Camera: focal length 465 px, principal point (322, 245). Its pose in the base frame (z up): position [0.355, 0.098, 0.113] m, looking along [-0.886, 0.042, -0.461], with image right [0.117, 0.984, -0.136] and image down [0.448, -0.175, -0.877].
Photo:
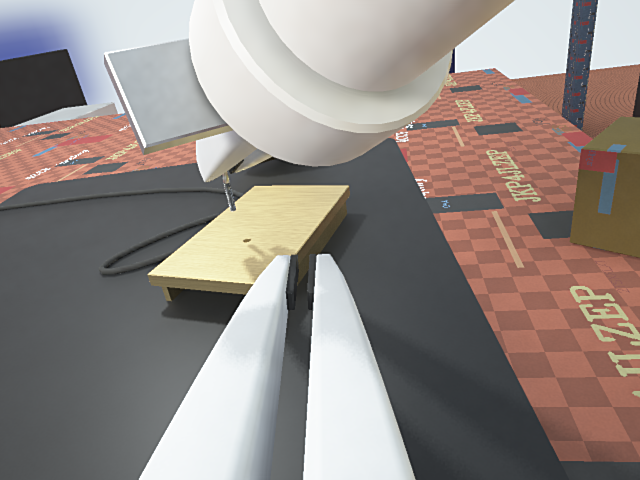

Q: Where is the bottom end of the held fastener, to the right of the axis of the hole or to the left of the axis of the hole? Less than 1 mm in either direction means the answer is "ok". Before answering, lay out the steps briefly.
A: Tip at (233, 210), hole at (247, 240)
Gap along the axis ≈ 15.0 mm
Pushed straight in, it lands at (240, 238)
Its miss has a component of 6.1 px left
Scale that way ≈ 2.08 px/mm
Offset = 6.1 / 2.08 = 2.9 mm
So: left
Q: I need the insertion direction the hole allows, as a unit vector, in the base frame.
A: [0.00, 0.00, -1.00]
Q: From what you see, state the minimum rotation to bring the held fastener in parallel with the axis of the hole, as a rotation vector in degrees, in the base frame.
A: [0, 0, 0]
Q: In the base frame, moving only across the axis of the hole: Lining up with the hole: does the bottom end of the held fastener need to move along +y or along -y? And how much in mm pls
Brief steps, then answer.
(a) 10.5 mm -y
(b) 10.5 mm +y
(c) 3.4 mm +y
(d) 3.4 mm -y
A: Move right ≈ 2.9 mm, along [-0.13, 0.99, 0.00]
Move to the far side ≈ -3.8 mm, along [-0.99, -0.13, 0.00]
y: 2.9 × 0.99 + -3.8 × -0.13 = 3.4 mm
So: c
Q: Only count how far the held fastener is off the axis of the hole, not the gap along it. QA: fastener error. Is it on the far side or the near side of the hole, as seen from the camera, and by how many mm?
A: Far side, 3.8 mm
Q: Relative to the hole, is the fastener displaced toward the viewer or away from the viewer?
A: Away from the viewer
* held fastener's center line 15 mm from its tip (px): (226, 180)
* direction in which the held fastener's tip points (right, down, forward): [0.14, 0.88, 0.46]
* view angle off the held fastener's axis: 69 degrees
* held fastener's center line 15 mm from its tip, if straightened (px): (226, 180)
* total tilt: 0 degrees
